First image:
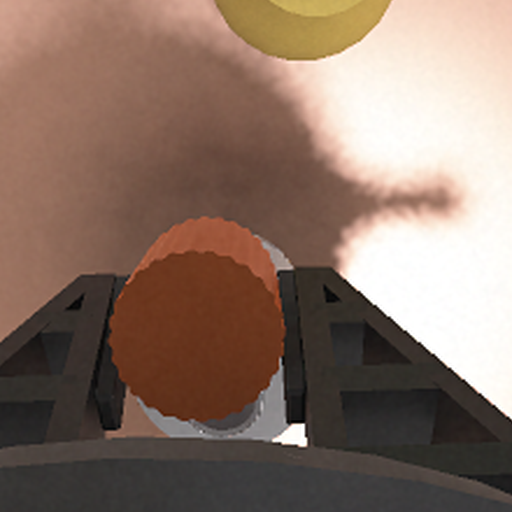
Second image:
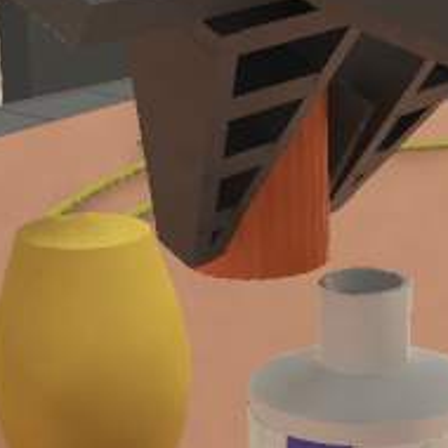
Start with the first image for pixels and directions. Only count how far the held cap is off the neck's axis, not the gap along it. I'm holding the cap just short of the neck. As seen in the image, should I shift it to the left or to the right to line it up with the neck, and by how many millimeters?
To the right, 3 mm
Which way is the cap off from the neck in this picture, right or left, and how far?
Left, 3 mm
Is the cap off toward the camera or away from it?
toward
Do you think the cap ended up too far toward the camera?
Yes
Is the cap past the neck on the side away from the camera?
No
